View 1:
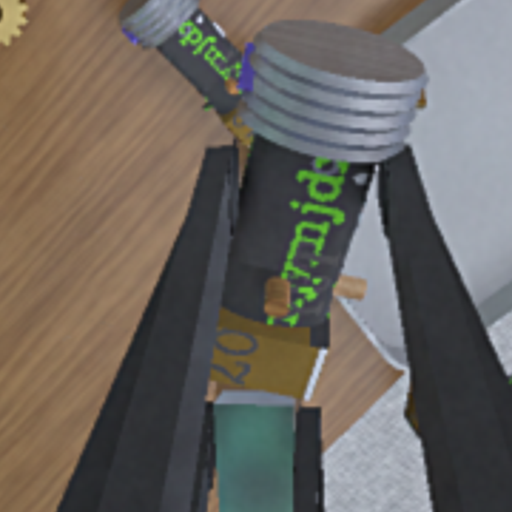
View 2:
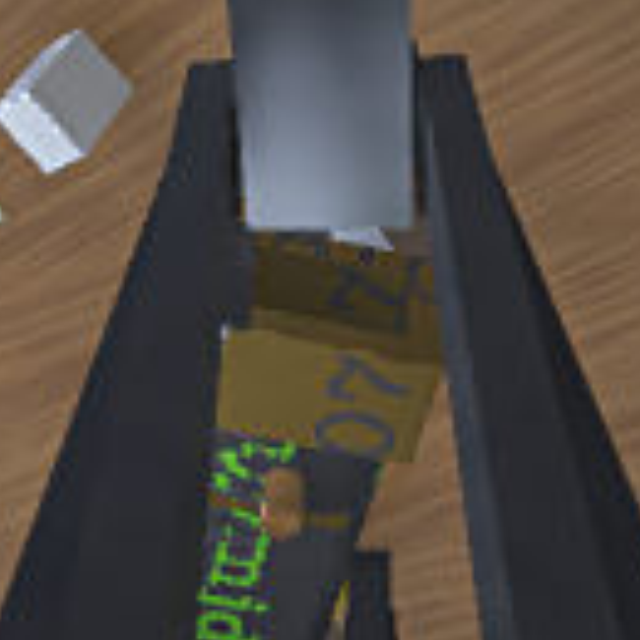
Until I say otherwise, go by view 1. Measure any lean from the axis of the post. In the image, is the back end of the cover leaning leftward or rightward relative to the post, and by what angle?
Rightward, 13°
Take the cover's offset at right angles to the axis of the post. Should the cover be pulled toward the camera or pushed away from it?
pushed
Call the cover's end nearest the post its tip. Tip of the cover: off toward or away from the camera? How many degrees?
Away, 12°
